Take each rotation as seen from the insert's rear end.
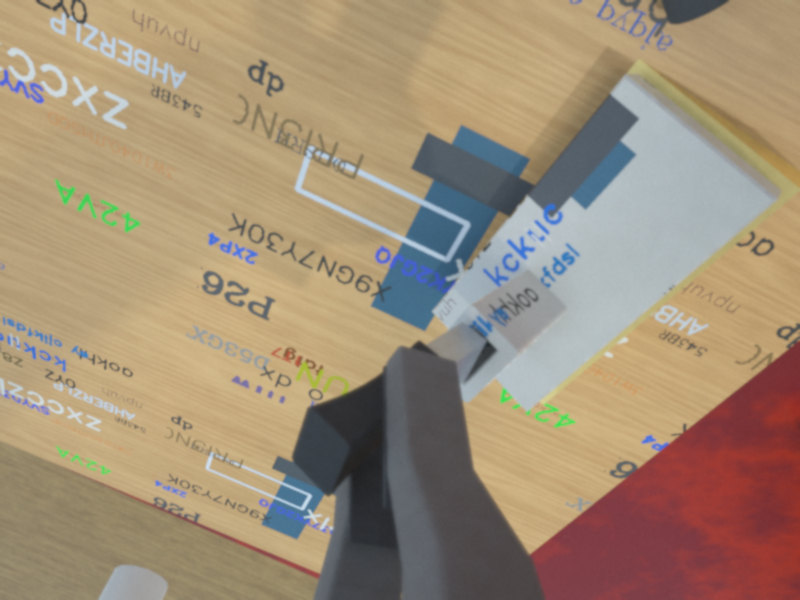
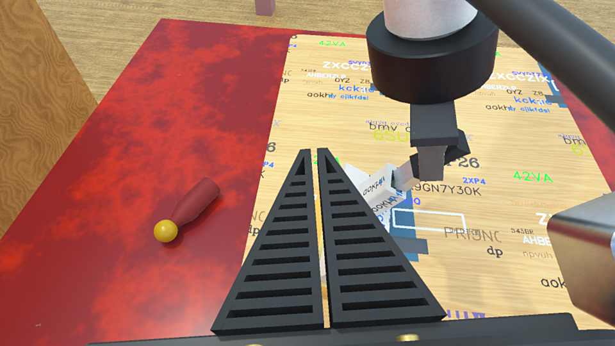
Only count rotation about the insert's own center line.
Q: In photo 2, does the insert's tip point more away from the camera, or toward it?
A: away

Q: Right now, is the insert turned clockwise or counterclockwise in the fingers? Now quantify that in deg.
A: 12° counterclockwise

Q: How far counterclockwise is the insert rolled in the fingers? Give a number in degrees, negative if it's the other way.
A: 12
